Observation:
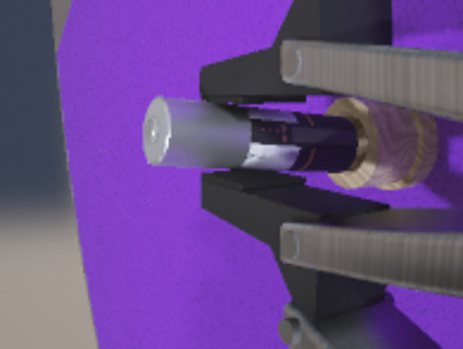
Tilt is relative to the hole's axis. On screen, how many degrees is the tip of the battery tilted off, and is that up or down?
6°, down
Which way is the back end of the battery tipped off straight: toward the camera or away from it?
The back end is tipped toward the camera.
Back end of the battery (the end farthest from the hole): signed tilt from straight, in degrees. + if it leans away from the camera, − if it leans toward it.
-2°
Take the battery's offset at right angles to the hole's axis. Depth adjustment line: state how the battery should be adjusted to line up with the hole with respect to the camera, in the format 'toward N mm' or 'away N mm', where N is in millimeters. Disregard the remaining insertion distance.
away 5.7 mm
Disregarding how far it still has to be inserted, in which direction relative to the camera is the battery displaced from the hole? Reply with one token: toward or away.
toward
